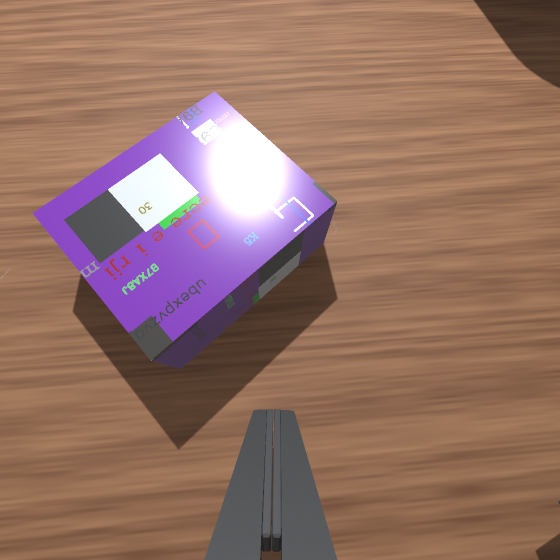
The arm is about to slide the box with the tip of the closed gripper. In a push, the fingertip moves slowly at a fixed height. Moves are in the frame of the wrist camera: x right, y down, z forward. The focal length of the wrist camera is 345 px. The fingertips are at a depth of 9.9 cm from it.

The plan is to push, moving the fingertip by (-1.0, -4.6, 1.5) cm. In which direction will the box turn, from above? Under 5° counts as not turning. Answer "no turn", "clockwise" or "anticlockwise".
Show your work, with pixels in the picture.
The push goes from (273, 415) to (245, 258).
In the picture, it goes mostly up.
The center of mass is at (197, 230).
The push's line passes right of the center of mass.
Pushing up, right of the center of mass, turns it counterclockwise.
Answer: anticlockwise
